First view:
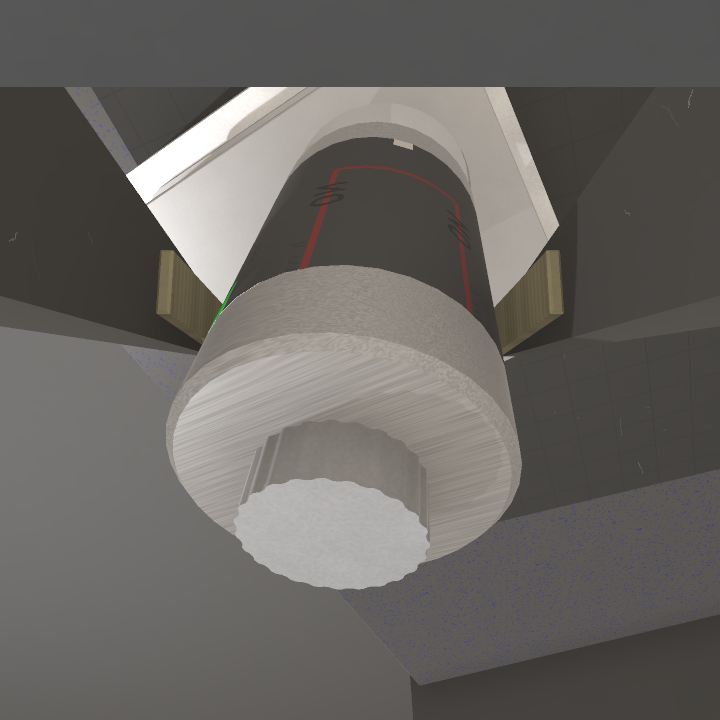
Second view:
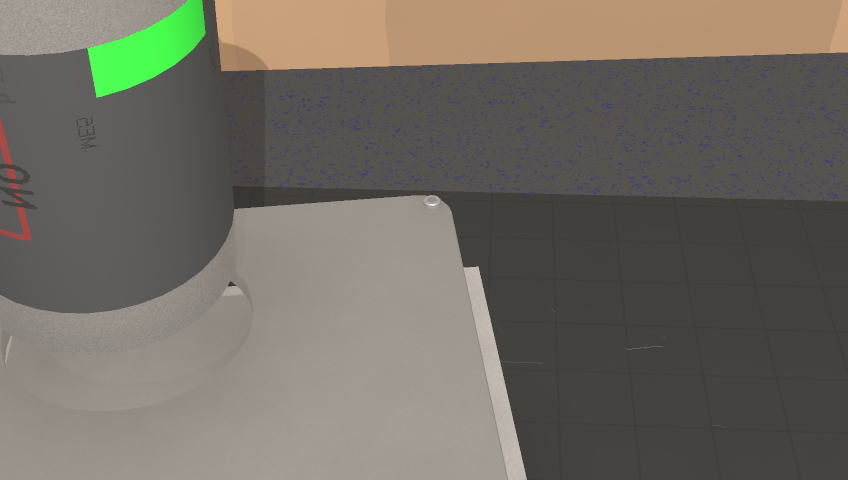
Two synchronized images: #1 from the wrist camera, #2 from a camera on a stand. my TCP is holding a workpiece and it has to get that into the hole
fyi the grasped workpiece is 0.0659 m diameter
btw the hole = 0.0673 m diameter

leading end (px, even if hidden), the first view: (376, 221)
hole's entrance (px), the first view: (381, 200)
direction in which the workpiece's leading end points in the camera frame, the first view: [0.09, -0.63, 0.77]
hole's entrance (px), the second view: (128, 321)
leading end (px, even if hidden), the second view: (109, 261)
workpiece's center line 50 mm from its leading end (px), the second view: (78, 108)
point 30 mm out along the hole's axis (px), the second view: (109, 233)
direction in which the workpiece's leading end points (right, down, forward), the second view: [-0.04, 0.71, 0.70]
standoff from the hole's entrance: 23 mm
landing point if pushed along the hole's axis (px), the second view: (124, 327)
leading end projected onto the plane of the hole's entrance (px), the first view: (375, 200)
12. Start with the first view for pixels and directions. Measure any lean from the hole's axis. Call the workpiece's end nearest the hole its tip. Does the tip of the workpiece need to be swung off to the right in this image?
No.
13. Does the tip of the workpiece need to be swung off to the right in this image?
No.
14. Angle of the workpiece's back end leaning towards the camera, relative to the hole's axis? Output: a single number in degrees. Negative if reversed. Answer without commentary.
-5.2
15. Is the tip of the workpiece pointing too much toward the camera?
Yes
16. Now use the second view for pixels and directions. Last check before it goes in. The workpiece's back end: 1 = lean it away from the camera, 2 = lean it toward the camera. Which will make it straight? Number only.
1
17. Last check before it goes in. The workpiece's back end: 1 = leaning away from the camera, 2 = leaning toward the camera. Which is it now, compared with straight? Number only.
2
